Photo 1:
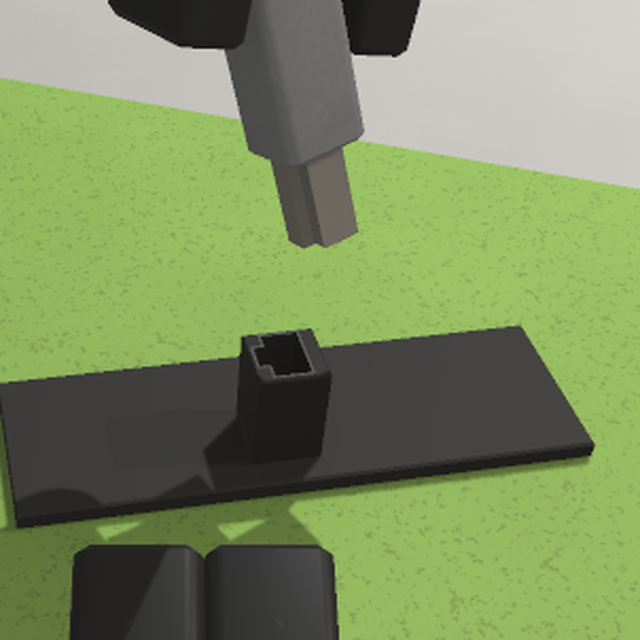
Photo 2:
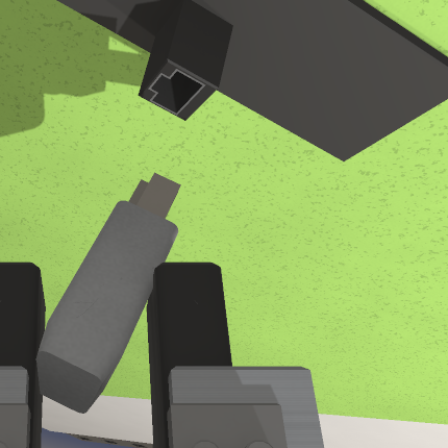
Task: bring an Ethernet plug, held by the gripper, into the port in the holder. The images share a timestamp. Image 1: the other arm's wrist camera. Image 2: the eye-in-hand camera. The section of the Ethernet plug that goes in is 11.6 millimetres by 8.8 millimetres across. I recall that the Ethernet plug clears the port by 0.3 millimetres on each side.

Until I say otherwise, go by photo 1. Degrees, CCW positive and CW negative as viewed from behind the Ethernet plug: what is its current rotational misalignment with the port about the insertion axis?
15°
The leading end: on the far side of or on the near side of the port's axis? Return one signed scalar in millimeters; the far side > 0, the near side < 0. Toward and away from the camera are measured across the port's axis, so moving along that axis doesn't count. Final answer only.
-1.7
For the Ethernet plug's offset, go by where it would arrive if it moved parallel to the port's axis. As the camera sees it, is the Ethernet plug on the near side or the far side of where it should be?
the near side
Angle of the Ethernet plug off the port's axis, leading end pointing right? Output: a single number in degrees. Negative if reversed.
18
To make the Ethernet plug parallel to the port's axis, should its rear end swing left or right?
right
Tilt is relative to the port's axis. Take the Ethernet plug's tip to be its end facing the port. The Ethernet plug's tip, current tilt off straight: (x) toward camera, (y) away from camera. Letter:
x
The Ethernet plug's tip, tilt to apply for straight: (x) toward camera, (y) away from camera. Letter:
y
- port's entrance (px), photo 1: [286, 354]
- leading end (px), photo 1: [324, 233]
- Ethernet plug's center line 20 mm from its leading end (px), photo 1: [299, 112]
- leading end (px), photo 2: [159, 196]
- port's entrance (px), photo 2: [176, 93]
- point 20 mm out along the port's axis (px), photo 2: [158, 160]
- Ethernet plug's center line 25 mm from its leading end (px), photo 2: [122, 267]
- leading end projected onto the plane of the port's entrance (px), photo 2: [182, 106]
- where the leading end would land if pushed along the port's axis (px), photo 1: [308, 361]
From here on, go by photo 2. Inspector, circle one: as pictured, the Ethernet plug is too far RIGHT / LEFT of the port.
Right
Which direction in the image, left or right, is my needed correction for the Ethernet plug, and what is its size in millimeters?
Left, 2.3 mm
